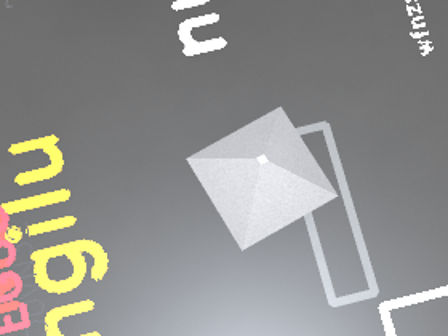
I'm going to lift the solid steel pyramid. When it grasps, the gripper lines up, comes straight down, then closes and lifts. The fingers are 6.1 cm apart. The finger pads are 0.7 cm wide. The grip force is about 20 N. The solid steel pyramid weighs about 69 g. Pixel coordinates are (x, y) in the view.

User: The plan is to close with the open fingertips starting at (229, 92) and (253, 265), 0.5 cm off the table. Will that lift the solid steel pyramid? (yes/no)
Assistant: no
